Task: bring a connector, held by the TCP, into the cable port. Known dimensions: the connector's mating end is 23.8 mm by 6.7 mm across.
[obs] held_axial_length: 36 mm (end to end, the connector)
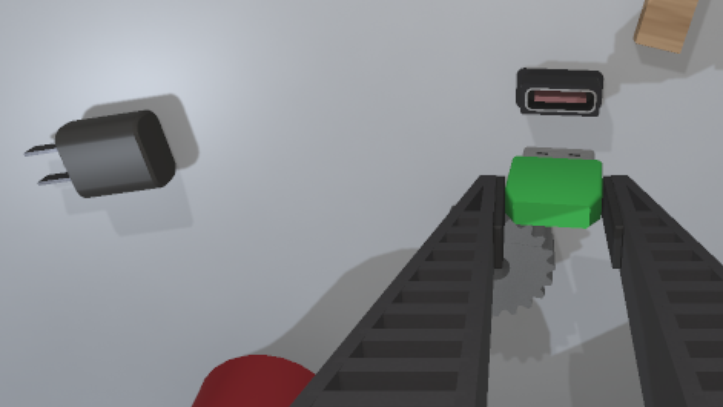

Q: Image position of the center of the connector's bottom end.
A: x=559, y=156
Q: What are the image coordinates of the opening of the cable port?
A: x=560, y=100
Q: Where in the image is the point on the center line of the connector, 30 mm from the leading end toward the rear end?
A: x=552, y=204
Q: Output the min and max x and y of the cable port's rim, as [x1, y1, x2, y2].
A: [526, 89, 594, 111]
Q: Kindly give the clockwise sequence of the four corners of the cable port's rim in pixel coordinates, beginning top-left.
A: x=527, y=89, x=594, y=92, x=593, y=111, x=526, y=108
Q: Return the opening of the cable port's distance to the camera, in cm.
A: 25.3 cm
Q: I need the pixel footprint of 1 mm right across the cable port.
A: 2.7
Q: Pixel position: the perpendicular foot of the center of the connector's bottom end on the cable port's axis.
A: x=564, y=130
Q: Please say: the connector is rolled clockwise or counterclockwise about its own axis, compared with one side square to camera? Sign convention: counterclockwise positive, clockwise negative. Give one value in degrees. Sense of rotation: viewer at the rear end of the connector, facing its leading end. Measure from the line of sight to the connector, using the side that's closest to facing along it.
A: 6
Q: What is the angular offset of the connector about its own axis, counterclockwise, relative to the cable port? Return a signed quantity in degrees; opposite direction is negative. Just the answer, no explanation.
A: 2
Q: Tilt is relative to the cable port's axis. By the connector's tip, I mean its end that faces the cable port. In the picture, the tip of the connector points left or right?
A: right
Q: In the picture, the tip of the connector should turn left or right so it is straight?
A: left
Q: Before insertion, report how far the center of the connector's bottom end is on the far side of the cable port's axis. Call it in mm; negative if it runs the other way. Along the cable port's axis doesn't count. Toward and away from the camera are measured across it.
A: 10
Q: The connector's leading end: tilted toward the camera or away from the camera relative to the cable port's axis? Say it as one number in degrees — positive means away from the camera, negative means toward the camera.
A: -2
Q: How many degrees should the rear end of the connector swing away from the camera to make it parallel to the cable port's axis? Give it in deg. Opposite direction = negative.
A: -2
